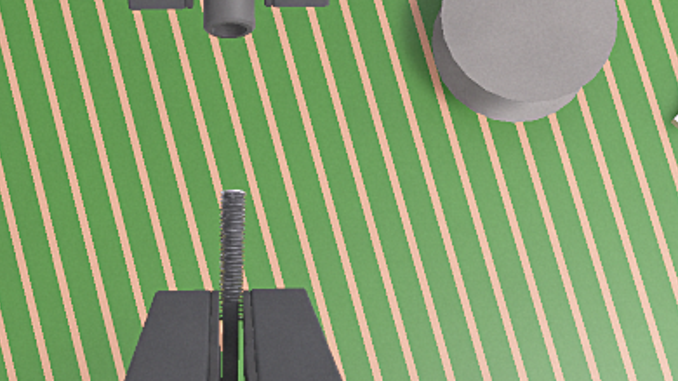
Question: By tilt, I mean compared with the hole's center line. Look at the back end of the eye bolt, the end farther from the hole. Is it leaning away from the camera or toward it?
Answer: Away

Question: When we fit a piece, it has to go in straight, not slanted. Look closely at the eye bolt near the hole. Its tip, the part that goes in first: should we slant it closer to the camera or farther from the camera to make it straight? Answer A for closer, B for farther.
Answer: B

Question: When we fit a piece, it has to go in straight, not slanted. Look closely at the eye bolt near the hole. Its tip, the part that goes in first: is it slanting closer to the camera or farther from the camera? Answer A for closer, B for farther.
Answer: A

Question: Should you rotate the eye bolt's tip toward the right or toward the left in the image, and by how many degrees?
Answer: Toward the left, 2°

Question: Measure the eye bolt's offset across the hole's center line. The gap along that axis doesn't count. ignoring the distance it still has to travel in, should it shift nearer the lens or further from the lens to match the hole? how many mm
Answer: nearer the lens, 2.0 mm

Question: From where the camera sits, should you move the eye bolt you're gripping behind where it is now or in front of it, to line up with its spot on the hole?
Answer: In front

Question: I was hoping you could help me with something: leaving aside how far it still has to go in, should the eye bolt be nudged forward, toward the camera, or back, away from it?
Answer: forward
